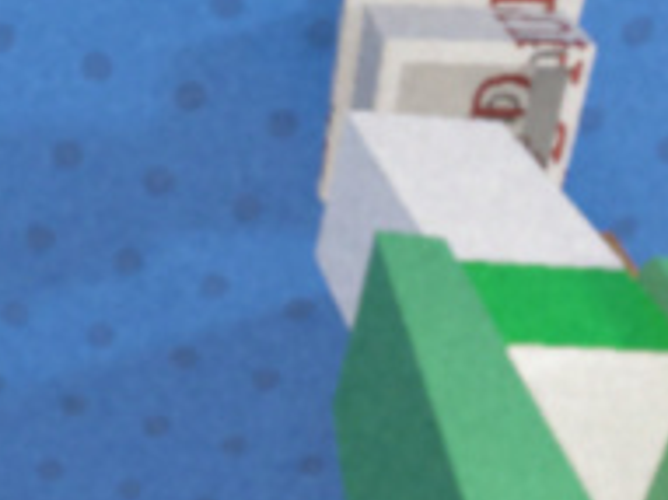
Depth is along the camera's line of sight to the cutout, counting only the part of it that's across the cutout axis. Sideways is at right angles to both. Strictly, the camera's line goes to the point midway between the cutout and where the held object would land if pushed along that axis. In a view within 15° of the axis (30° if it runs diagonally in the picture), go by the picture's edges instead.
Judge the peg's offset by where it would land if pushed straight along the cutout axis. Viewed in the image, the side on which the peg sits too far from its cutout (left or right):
Left
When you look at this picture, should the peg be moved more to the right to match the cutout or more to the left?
right
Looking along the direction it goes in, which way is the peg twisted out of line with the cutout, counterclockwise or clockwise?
It's twisted 4.7° clockwise out of line.
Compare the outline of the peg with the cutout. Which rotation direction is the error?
Clockwise
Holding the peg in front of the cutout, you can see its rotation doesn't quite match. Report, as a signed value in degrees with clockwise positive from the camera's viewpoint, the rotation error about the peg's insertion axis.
+4.7 degrees
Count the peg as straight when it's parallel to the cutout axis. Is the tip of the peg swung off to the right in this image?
No.
